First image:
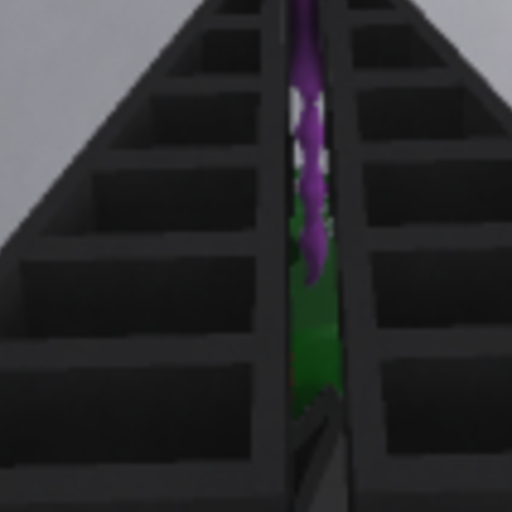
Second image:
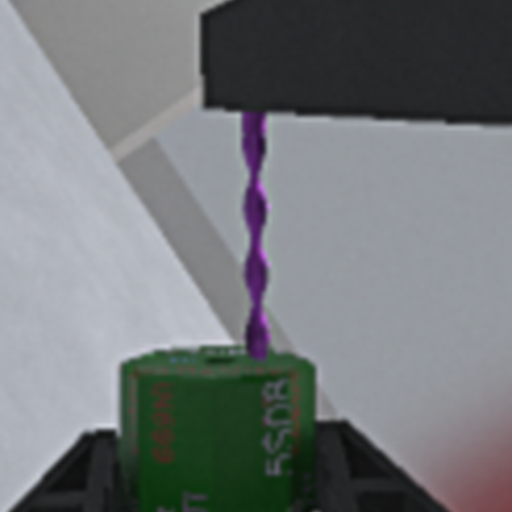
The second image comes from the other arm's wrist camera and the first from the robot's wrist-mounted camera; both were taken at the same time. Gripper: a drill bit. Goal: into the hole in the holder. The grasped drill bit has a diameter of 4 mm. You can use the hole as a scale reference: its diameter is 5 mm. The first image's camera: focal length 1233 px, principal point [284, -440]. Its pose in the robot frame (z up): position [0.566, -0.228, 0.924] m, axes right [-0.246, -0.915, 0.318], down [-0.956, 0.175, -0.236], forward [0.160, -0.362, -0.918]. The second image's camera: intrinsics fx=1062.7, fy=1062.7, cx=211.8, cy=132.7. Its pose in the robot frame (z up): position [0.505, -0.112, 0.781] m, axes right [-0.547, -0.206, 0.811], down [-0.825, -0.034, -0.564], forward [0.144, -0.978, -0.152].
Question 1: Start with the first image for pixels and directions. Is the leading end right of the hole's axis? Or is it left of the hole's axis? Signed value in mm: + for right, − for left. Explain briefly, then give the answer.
Leading end at [313, 275], hole at [283, 250]
Gap along the axis ≈ 0.2 mm
Pushed straight in, it lands at [313, 275]
Its miss has a component of 28.4 px right
Scale that way ≈ 6.97 px/mm
Offset = 28.4 / 6.97 = 4.1 mm
So: 4.1

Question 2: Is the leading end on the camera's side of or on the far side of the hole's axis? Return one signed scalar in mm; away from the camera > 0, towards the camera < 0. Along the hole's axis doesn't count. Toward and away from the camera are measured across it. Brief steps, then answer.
The first image: leading end at [313, 275], hole at [283, 250]
The second image: leading end at [257, 358], hole at [220, 360]
Let g be the gap along the axis, d the offset away from the first image's camera, and s the offset to the right in the first image
s ≈ 4.1 mm
In the first image it looks -3.3 mm out along the axis: 0.63 g + 0.78 d - 0.01 s = -3.3
In the second image it looks 0.3 mm out along the axis: 0.98 g + 0.1 d + 0.14 s = 0.3
Solving: g = 0.2 mm, d = -4.3 mm
So: -4.3
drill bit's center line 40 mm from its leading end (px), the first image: [306, 54]
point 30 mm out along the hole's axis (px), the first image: [276, 90]
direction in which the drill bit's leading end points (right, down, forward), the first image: [0.03, 0.93, 0.37]
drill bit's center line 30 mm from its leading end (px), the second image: [254, 166]
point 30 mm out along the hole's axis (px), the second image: [217, 167]
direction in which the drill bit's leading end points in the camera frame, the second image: [0.01, 1.00, -0.04]
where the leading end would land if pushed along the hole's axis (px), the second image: [257, 359]

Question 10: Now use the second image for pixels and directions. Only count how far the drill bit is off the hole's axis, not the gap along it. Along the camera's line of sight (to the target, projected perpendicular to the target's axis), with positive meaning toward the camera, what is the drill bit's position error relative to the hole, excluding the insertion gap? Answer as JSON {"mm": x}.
{"mm": -1.1}

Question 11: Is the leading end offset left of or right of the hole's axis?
right

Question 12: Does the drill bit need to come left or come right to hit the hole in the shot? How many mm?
Left, 5.8 mm
